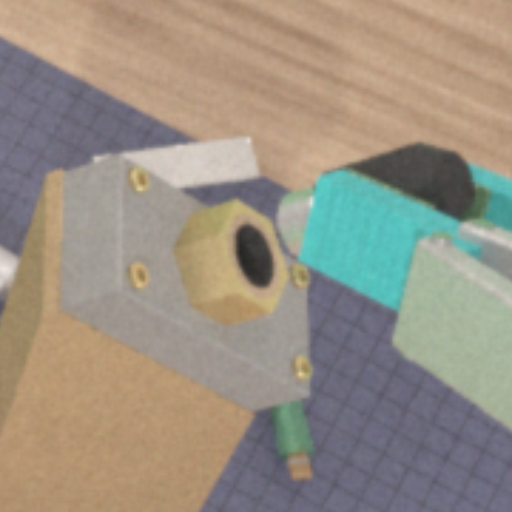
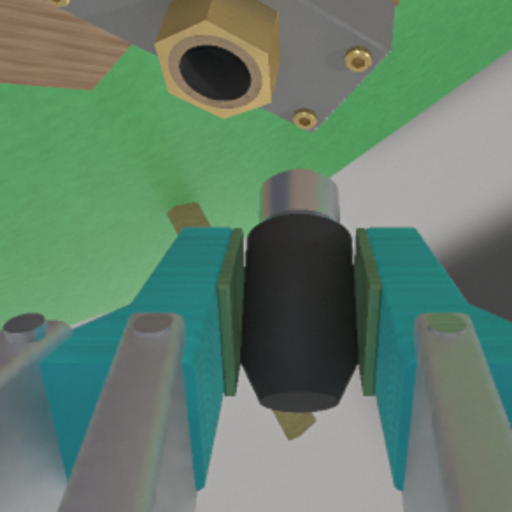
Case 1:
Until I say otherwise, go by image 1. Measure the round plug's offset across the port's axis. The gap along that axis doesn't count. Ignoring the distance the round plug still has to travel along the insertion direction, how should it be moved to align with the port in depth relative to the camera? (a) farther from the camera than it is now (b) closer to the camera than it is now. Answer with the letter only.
a
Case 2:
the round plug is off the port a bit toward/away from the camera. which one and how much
toward, 22.6 mm
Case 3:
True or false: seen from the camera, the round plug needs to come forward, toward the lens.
False
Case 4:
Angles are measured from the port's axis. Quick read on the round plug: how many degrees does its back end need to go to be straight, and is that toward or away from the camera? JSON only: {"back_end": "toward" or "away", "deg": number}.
{"back_end": "away", "deg": 8}
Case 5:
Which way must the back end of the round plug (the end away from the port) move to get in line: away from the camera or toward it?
Away from the camera
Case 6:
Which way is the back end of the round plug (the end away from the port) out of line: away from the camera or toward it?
Toward it
